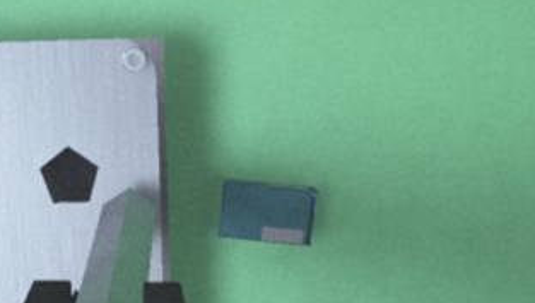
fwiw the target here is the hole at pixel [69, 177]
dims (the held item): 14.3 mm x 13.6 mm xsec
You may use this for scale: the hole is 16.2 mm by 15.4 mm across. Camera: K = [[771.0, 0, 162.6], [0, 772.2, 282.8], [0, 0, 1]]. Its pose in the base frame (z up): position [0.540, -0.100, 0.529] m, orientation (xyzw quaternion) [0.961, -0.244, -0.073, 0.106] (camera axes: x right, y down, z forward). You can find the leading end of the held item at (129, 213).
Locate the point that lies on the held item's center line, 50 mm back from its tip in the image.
(113, 299)
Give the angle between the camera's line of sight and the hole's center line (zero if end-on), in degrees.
9°
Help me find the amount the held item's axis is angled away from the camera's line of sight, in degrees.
22°
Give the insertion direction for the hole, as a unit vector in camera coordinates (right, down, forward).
[0.00, -0.24, 0.97]
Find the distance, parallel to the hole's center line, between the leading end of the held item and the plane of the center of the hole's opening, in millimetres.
Unclear from nearly end-on: roughly 0 to 10 mm. A side view would help.
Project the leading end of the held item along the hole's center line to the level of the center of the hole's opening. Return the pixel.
(129, 211)
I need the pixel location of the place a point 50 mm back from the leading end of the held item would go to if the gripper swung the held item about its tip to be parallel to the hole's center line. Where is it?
(120, 250)
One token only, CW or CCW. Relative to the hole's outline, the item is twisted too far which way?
CW
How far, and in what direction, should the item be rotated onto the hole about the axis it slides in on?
3 degrees counterclockwise
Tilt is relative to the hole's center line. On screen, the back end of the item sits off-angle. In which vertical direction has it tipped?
Down
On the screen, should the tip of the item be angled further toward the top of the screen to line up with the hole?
No
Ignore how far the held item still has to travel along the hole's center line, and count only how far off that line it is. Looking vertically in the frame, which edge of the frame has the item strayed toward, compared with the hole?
The bottom edge
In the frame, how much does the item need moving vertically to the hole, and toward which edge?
9 mm, toward the top edge
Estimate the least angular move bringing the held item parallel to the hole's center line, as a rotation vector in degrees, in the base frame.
[-10, 8, 1]
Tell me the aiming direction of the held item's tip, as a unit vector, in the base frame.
[0.05, 0.22, -0.97]
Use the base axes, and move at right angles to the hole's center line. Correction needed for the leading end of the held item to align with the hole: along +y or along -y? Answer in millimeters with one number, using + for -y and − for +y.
-16
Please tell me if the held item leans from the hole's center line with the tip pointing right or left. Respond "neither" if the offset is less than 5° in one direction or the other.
neither
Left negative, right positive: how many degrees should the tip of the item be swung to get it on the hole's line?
-2°
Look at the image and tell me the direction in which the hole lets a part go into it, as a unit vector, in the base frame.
[-0.08, 0.04, -1.00]
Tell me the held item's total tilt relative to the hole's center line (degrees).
13°
